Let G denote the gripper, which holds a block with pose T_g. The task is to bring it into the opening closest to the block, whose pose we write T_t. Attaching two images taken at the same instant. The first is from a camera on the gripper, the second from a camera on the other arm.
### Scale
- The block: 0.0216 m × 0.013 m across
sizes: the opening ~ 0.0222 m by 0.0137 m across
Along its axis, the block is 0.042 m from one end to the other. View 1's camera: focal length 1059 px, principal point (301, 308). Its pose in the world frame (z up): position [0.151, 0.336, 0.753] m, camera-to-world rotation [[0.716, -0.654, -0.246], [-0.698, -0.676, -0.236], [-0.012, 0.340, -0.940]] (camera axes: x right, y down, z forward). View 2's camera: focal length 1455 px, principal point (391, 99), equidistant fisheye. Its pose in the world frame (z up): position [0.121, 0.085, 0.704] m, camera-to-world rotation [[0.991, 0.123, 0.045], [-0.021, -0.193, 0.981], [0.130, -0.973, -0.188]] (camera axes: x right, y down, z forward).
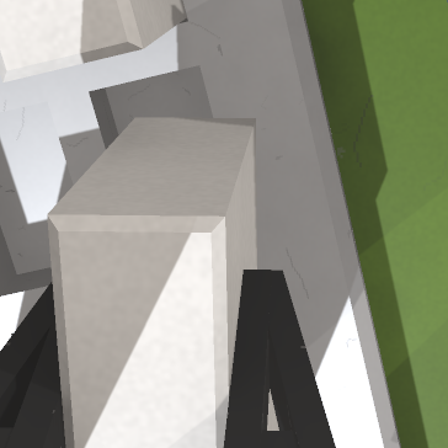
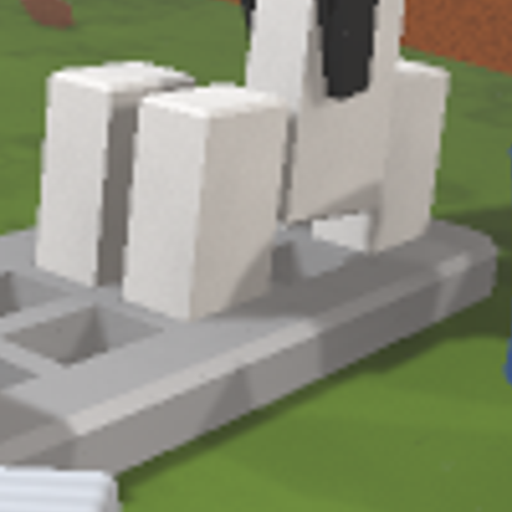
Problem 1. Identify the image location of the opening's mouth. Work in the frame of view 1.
(168, 168)
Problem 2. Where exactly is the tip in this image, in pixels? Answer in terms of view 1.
(199, 212)
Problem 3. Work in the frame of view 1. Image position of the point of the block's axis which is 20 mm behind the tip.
(176, 267)
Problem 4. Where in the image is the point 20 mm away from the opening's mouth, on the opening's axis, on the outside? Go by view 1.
(143, 210)
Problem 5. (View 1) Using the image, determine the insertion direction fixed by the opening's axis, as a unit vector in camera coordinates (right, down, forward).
[0.01, -0.34, 0.94]
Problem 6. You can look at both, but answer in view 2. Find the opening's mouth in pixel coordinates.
(291, 262)
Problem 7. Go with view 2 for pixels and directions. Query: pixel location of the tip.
(307, 209)
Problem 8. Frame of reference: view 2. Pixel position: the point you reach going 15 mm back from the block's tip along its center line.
(317, 123)
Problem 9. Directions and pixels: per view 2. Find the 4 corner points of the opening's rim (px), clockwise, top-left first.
(222, 264), (294, 240), (357, 259), (288, 285)
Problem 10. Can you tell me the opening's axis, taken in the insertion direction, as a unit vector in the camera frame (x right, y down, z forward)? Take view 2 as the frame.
[-0.13, 0.97, 0.19]
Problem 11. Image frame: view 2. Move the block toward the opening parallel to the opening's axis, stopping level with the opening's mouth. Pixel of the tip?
(299, 272)
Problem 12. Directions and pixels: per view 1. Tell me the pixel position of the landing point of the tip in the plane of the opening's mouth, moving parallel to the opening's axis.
(208, 188)
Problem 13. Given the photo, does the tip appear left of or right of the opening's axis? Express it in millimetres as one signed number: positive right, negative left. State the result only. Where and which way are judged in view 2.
+1.7
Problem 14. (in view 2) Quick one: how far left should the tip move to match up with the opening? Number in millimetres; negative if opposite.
+1.7
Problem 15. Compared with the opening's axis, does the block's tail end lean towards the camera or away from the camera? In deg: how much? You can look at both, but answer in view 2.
0.2° towards
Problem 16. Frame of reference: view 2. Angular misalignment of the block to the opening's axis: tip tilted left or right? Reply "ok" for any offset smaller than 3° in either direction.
ok
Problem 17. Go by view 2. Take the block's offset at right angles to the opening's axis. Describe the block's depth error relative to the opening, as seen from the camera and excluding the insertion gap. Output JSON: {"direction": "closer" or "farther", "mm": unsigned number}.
{"direction": "closer", "mm": 5.1}
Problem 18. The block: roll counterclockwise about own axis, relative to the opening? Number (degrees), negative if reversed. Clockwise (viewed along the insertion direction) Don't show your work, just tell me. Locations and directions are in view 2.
-13.4
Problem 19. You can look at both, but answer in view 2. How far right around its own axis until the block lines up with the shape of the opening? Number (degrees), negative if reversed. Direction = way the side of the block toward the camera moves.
+13.4
